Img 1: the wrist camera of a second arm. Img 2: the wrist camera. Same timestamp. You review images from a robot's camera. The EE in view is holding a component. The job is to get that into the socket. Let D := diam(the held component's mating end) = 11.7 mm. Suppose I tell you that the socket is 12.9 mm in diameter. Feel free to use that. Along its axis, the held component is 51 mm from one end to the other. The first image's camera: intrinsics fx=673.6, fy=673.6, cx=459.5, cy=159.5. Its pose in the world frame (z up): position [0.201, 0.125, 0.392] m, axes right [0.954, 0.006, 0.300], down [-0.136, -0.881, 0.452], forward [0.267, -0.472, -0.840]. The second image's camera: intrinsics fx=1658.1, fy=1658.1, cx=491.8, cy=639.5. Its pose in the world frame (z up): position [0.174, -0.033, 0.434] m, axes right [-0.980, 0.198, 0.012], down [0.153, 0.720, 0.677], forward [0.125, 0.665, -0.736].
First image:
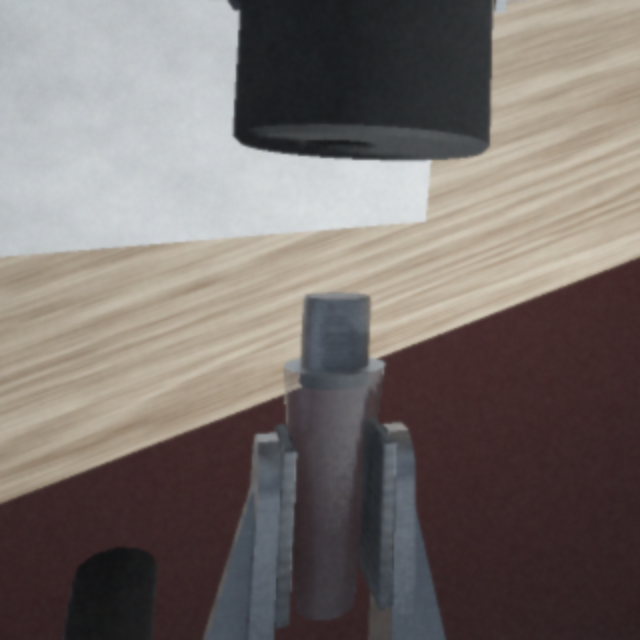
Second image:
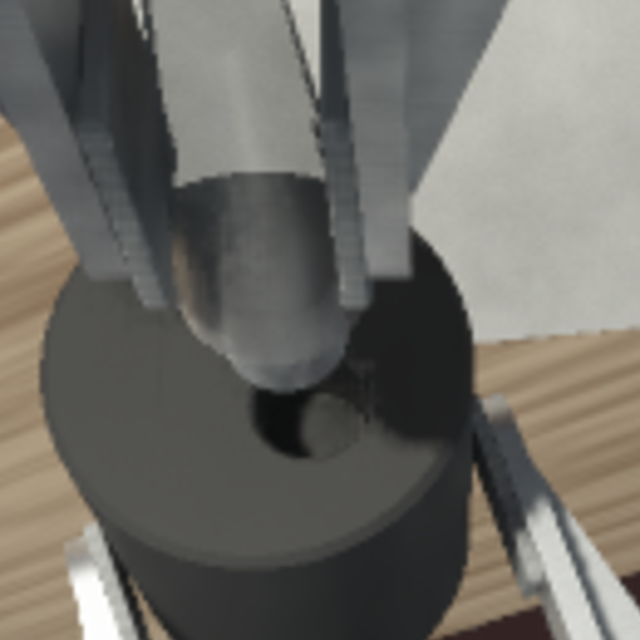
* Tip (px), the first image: (337, 295)
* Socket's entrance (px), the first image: (339, 144)
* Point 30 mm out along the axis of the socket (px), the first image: (332, 307)
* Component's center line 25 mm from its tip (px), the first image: (331, 443)
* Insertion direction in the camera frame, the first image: [0.02, -1.00, 0.10]
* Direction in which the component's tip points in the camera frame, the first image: [0.02, -1.00, 0.10]
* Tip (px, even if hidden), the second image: (286, 337)
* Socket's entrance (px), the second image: (309, 403)
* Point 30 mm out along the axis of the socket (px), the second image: (283, 273)
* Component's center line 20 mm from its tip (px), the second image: (263, 230)
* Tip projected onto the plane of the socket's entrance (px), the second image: (309, 447)
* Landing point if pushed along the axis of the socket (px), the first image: (344, 141)
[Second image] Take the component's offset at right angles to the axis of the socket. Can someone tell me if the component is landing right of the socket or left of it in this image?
It's landing left of it.
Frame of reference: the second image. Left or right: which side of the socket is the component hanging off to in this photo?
left
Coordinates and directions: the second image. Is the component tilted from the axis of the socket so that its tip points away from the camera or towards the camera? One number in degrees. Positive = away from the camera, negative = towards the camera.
0
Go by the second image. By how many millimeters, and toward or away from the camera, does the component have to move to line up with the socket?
5.2 mm away from the camera.
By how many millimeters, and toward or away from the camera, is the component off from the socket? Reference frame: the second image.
5.2 mm toward the camera.
